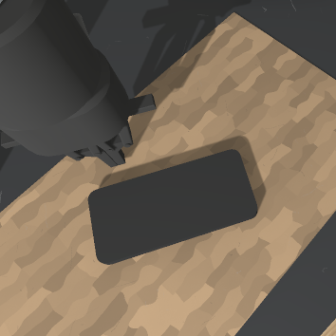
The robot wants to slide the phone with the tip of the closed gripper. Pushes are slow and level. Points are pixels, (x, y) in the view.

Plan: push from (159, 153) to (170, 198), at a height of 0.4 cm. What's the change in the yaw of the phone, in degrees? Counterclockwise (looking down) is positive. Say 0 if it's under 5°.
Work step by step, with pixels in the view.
In the view, it goes mostly down.
The center of mass is at (173, 204).
The push's line passes through the center of mass.
Pushing down, through the center of mass, slides it with almost no turn.
Answer: 0
